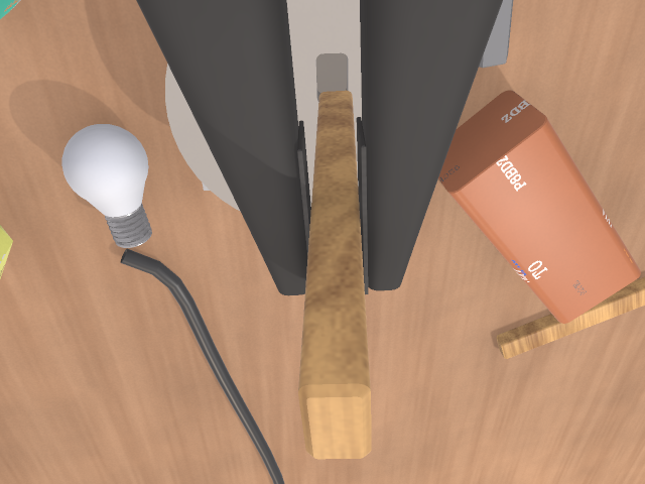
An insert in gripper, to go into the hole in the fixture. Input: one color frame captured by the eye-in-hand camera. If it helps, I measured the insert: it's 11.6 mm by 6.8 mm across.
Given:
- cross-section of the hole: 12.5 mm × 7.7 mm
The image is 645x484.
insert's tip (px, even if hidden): (336, 116)
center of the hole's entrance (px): (332, 79)
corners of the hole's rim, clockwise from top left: (315, 53), (348, 52), (348, 103), (317, 104)
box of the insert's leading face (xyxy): [323, 92, 349, 138]
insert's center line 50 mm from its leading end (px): (336, 266)
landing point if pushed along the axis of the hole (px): (333, 79)
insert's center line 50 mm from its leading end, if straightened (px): (349, 266)
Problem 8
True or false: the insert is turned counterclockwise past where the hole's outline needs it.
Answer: True
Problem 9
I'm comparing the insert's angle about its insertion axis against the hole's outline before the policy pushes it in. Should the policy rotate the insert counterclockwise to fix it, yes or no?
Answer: No.
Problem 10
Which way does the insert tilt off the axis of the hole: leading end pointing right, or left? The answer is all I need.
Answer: right
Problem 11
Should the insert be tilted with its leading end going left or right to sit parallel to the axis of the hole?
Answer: left
